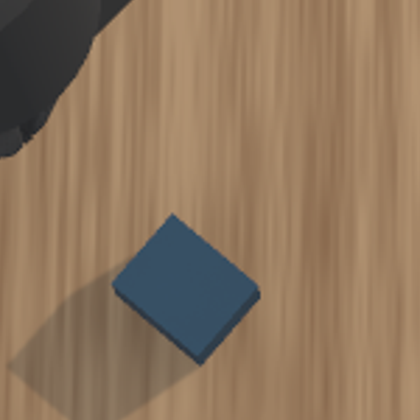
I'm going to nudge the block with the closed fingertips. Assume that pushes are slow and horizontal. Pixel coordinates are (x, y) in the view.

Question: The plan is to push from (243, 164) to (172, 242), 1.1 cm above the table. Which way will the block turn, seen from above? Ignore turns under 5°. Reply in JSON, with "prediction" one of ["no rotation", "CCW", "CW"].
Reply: {"prediction": "CCW"}
